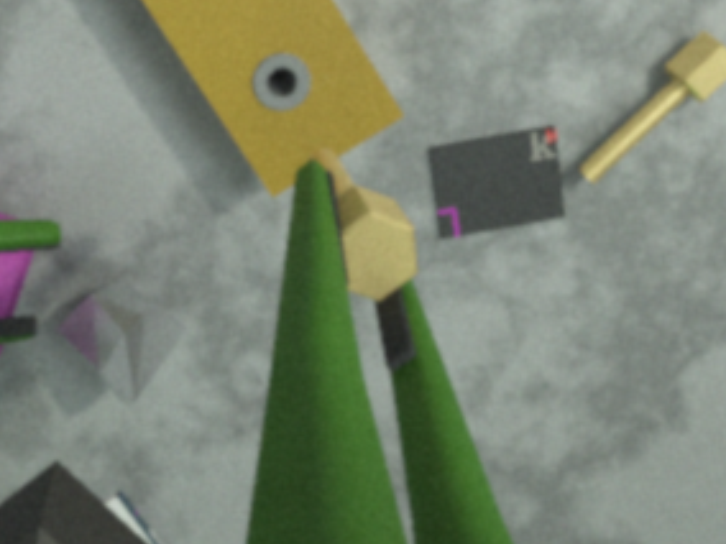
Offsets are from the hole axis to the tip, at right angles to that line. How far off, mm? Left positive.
-2 mm
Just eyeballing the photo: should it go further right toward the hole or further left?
It should go further left.
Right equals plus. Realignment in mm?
-2 mm
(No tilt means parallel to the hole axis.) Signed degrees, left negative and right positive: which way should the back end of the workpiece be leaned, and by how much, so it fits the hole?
-2°
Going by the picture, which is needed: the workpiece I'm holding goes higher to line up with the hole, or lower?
higher
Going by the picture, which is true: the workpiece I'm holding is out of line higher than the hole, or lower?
lower
